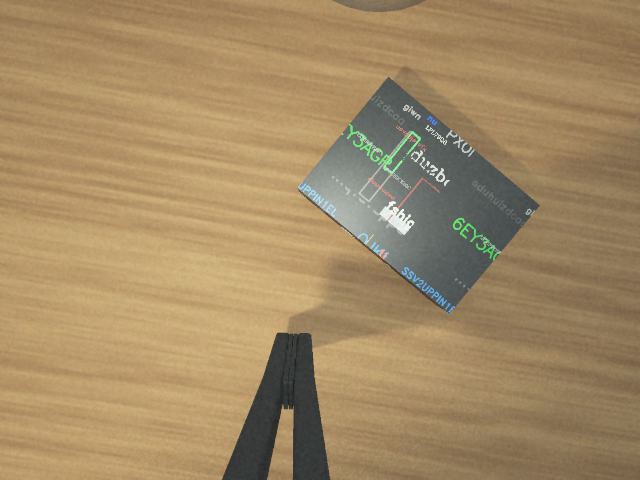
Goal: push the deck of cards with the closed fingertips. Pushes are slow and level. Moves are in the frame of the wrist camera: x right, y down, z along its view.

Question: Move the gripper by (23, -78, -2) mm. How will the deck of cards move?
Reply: It slides, and turns clockwise by about 20° (seen from above).

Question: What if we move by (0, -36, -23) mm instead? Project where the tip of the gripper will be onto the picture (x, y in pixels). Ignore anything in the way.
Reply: (289, 280)

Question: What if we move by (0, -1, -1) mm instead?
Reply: (293, 343)

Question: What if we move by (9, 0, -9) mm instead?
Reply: (311, 351)
